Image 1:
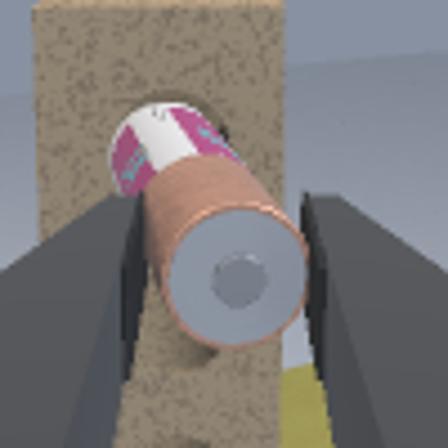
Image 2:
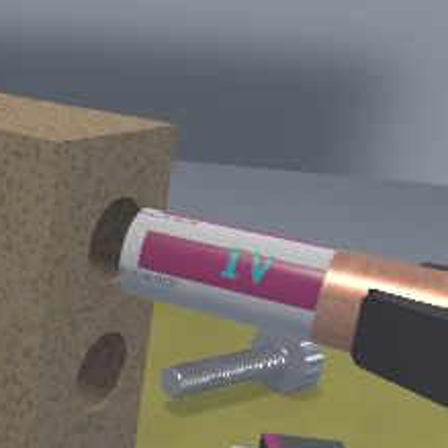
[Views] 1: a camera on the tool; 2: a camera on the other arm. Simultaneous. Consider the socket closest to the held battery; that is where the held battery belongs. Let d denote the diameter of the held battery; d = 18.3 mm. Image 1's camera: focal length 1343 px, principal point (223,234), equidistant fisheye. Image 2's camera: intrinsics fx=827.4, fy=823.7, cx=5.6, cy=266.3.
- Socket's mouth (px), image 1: (172,146)
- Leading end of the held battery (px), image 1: (164,156)
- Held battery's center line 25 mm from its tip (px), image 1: (187,194)
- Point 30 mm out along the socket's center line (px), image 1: (164,189)
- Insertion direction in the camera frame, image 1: [0.00, -0.27, 0.96]
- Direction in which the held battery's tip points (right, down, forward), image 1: [-0.17, -0.28, 0.95]
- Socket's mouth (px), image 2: (116,241)
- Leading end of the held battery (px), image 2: (137,250)
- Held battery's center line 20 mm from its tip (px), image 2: (230,273)
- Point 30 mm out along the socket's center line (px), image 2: (245,279)
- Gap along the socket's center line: 5.9 mm
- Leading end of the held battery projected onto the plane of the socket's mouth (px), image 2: (113,243)
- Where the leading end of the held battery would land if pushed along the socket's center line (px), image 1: (166,149)
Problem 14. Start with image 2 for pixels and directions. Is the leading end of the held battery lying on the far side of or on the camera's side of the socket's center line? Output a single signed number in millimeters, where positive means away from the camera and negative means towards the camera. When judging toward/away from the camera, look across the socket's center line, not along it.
-0.8
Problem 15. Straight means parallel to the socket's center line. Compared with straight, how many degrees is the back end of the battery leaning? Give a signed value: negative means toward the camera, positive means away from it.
+10°
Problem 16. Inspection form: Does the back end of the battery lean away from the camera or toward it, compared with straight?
The back end leans 10° away from the camera.
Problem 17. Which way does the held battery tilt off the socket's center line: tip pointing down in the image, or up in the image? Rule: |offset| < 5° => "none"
none
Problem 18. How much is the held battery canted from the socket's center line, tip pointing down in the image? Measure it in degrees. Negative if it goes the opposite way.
3
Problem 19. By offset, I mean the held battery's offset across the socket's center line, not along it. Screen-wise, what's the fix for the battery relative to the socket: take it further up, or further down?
Take it further up on the screen.
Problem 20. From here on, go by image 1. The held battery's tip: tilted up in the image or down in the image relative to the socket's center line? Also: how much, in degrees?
1° up
